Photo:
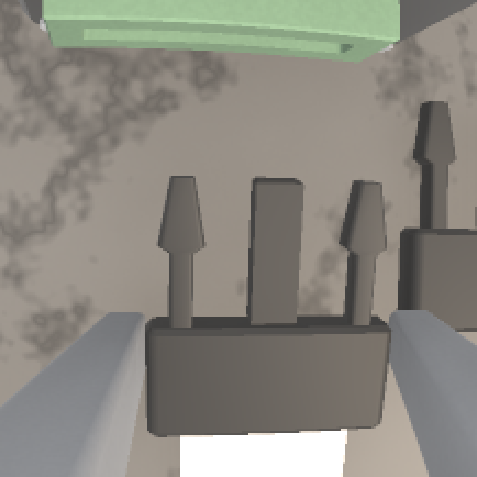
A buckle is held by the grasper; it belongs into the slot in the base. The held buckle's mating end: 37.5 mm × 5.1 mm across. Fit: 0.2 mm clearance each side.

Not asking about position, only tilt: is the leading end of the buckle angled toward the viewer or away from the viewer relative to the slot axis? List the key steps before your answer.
If it were straight, the buckle would be seen about 87° from end-on
It's seen about 95° from end-on
Its tail end leans 95 - 87 = 8° away from the viewer, so its leading end points toward the viewer
Answer: Toward
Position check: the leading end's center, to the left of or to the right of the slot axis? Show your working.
Leading end at (277, 178), slot at (219, 38)
Gap along the axis ≈ 18.8 mm
Pushed straight in, it lands at (278, 63)
Its miss has a component of 59.2 px to the right
Scale that way ≈ 6.72 px/mm
Offset = 59.2 / 6.72 = 8.8 mm
Answer: Right
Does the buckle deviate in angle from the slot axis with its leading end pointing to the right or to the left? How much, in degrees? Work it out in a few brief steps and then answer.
Leading end at (277, 178)
30 mm back along its center line: (269, 357)
If it were straight, that would be at (274, 364)
The difference has a component of 4.3 px to the left
At about 6.02 px/mm, that's 4.3 / 6.02 = 0.7 mm
Its tail end leans asin(0.7 / 30) = 1° that way, so its leading end points to the right
Answer: 1 degree right
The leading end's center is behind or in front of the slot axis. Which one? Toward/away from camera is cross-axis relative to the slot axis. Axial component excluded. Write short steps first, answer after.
Leading end at (277, 178), slot at (219, 38)
Gap along the axis ≈ 18.8 mm
Pushed straight in, it lands at (278, 63)
Its miss has a component of 23.3 px away from the viewer
Scale that way ≈ 1.61 px/mm
Offset = 23.3 / 1.61 = 14.5 mm
Answer: Behind
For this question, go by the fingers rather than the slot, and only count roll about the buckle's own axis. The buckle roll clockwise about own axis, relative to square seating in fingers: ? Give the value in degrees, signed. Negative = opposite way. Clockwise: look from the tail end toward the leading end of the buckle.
7
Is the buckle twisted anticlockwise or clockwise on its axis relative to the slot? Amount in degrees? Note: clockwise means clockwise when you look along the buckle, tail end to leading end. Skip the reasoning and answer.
4 degrees anticlockwise
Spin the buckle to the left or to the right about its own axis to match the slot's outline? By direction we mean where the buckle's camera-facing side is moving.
Right
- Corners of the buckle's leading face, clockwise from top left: (170, 175), (372, 181), (383, 184), (171, 178)
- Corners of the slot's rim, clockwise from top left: (80, 28), (356, 45), (342, 53), (82, 39)
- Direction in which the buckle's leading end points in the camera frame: [0.04, -0.97, -0.25]
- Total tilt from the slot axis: 8 degrees
